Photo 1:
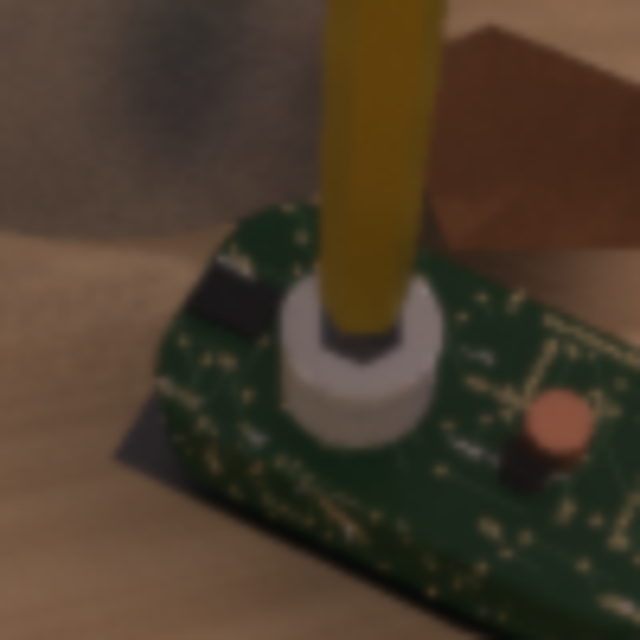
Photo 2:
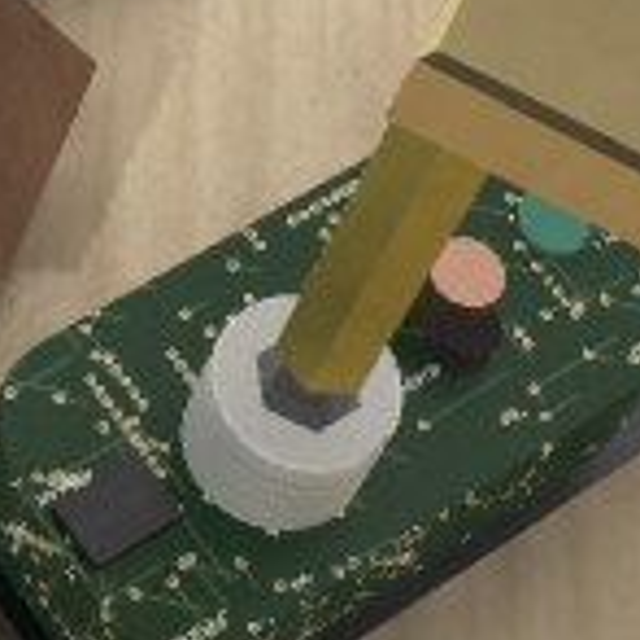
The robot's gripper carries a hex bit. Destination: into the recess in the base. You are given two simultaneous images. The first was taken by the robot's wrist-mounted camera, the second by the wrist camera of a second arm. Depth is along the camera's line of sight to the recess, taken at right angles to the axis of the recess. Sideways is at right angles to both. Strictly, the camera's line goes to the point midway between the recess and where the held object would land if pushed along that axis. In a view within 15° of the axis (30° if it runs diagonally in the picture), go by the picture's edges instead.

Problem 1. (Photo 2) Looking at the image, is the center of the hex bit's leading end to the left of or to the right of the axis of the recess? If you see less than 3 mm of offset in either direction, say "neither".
neither

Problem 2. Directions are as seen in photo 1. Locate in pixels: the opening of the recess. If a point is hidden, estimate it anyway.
(361, 325)

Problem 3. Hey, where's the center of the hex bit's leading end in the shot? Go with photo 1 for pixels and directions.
(363, 299)

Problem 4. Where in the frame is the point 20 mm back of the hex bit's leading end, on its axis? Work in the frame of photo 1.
(371, 189)

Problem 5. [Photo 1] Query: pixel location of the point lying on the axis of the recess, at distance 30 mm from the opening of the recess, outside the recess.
(374, 160)

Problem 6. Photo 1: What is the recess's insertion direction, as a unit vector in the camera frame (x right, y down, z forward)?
[-0.08, 0.33, 0.94]

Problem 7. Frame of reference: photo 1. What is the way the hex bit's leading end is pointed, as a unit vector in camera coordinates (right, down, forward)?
[-0.08, 0.33, 0.94]

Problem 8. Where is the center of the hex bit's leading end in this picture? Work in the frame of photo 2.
(324, 351)

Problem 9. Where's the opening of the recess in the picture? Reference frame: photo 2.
(308, 380)

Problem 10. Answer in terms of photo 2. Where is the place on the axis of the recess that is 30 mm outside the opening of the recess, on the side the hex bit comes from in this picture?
(405, 203)

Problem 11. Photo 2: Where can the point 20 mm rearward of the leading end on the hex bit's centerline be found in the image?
(390, 233)

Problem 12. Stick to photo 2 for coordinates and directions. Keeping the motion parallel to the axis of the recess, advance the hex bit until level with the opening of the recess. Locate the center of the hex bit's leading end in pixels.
(308, 381)

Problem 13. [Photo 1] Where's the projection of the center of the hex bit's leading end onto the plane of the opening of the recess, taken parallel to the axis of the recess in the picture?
(361, 325)
